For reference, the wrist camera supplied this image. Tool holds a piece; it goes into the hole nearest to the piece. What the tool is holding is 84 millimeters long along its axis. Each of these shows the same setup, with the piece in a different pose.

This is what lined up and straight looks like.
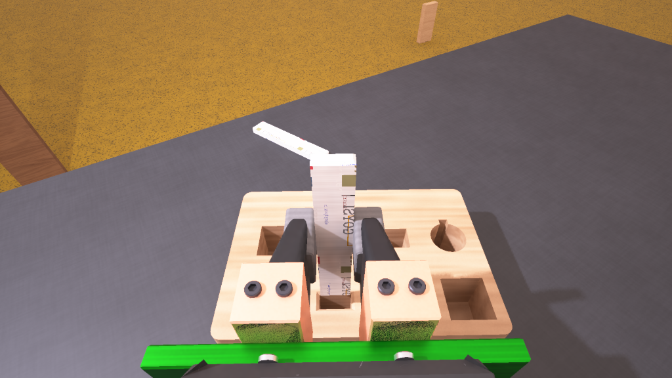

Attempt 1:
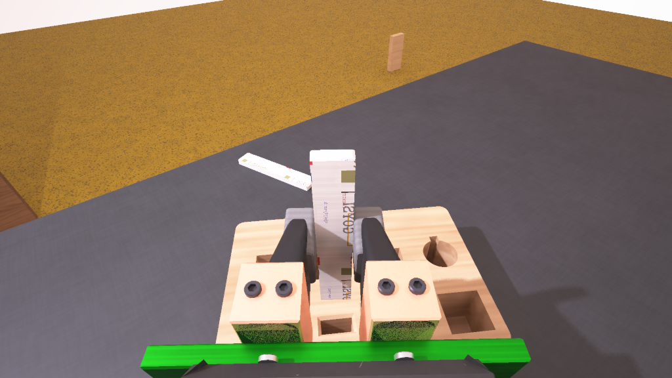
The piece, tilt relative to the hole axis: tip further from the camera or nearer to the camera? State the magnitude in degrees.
further, 2 degrees
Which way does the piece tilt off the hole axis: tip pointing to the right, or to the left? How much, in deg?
0 degrees
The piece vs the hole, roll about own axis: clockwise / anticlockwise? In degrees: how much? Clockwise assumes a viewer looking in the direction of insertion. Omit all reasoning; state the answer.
clockwise, 5 degrees
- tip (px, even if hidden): [335, 295]
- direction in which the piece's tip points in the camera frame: [0.01, 0.74, 0.67]
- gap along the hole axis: 19.2 mm

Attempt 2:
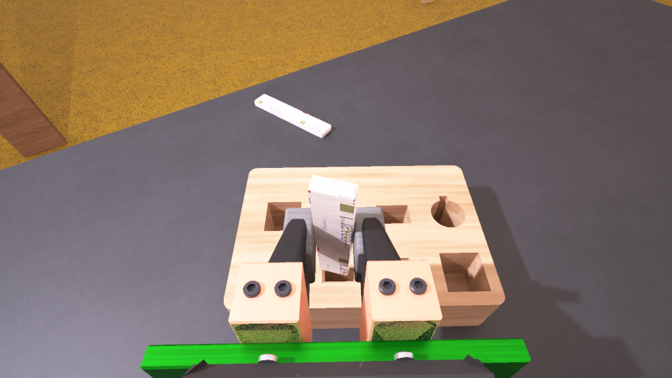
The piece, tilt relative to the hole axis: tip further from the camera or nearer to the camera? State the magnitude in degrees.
further, 10 degrees
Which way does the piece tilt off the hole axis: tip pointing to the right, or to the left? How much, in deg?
0 degrees
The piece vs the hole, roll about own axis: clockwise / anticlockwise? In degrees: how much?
clockwise, 15 degrees
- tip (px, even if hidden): [335, 267]
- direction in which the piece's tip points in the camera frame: [0.00, 0.49, 0.87]
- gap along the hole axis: 10.1 mm
